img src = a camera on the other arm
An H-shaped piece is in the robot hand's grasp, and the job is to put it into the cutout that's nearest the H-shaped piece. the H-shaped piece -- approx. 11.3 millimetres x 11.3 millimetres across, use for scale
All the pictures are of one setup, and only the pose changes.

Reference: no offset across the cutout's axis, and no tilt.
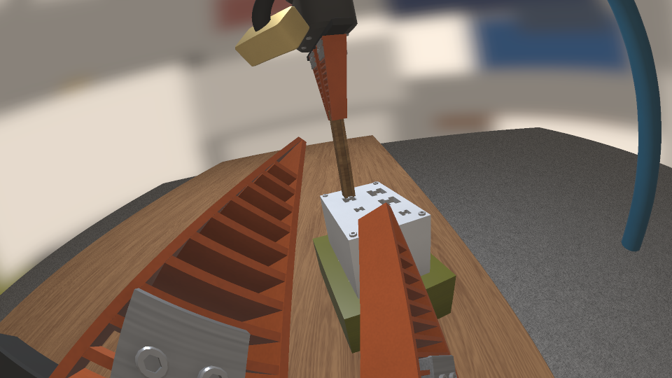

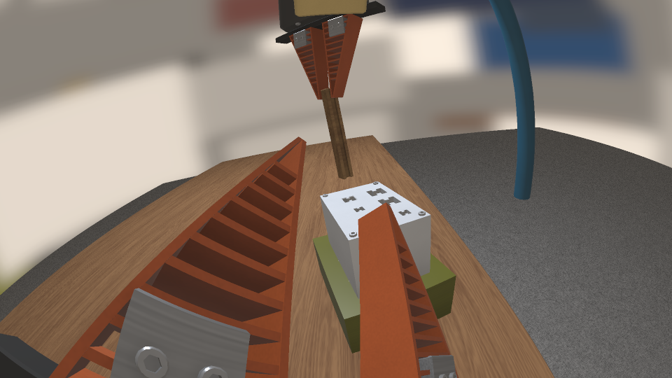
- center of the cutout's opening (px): x=349, y=199

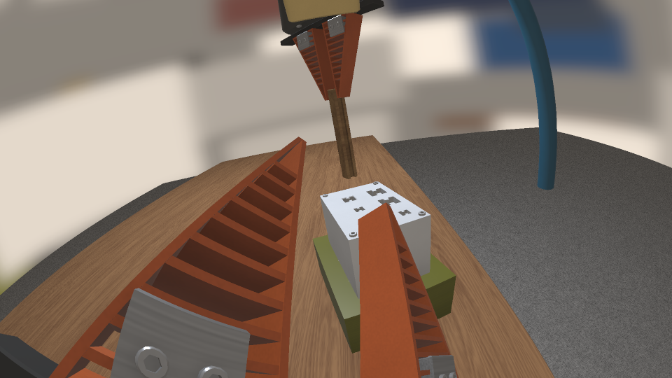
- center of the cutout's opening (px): x=349, y=199

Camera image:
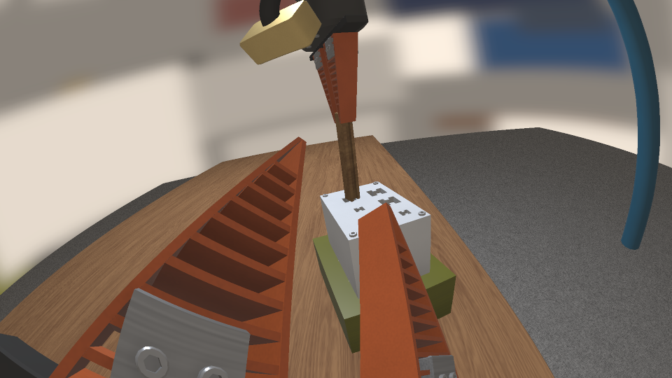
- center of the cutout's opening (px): x=349, y=199

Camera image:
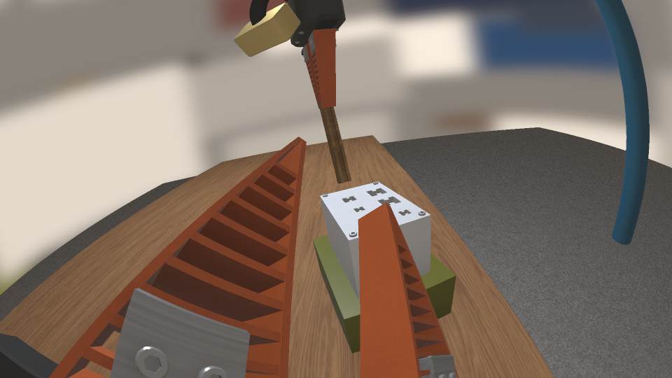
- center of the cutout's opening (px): x=349, y=199

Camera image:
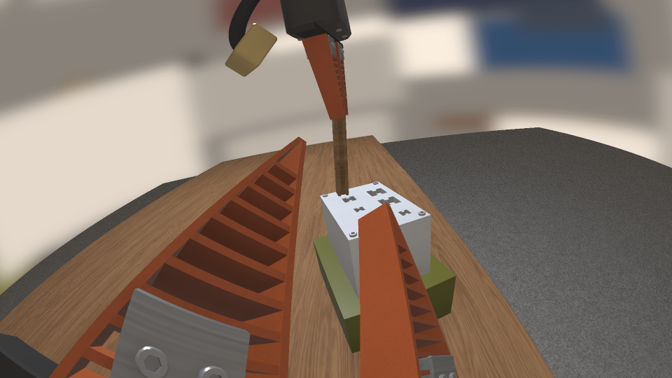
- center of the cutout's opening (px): x=349, y=199

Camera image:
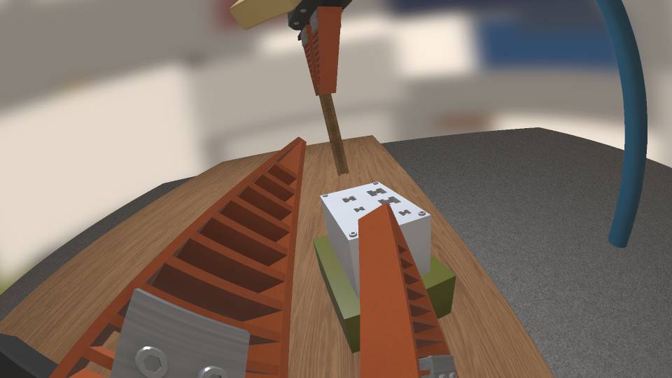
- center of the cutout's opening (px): x=349, y=199

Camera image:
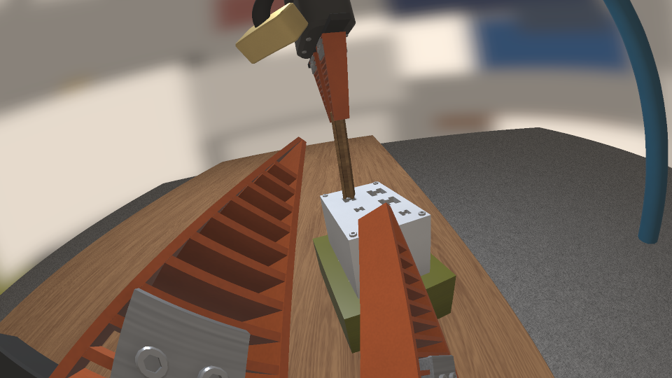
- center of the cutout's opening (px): x=349, y=199
